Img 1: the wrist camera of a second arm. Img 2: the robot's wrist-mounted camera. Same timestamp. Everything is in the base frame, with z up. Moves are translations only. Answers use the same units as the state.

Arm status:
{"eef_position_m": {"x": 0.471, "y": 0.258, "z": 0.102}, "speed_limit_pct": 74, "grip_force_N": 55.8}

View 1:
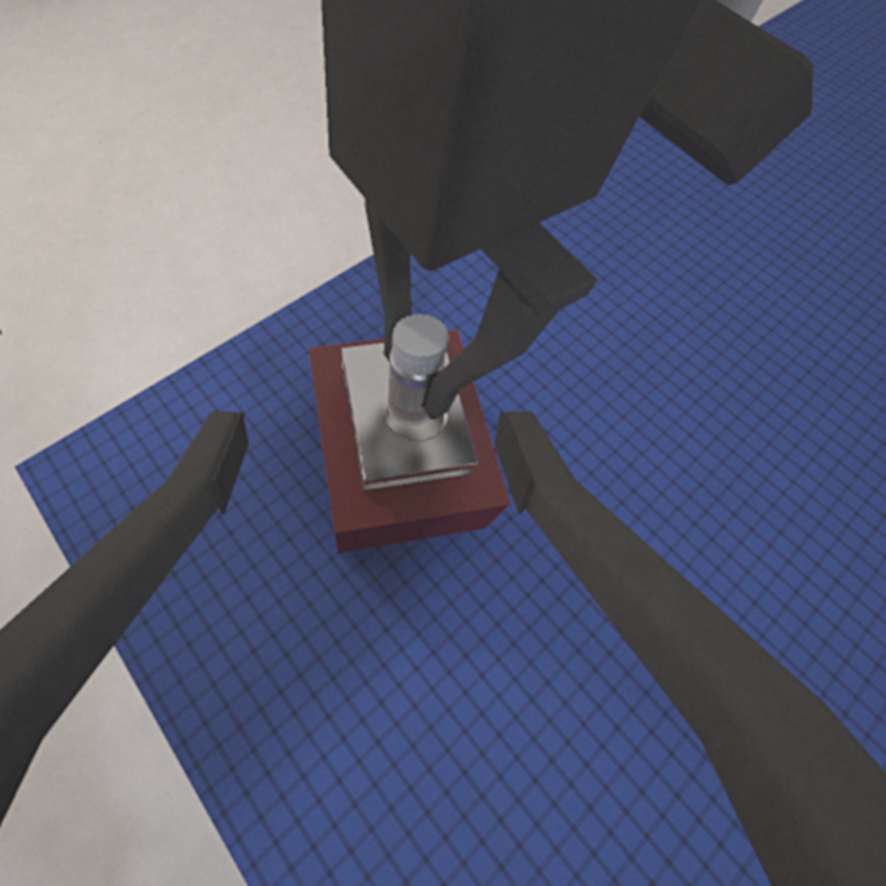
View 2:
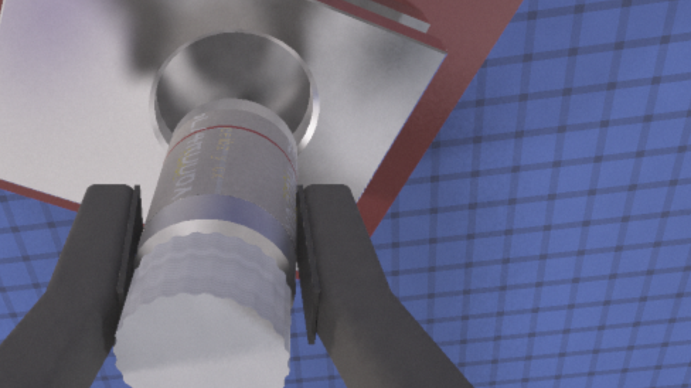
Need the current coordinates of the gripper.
{"x": 0.471, "y": 0.258, "z": 0.102}
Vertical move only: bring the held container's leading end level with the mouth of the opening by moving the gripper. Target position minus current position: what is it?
{"x": 0.000, "y": 0.000, "z": -0.009}
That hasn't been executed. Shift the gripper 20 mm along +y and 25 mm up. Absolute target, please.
{"x": 0.471, "y": 0.278, "z": 0.127}
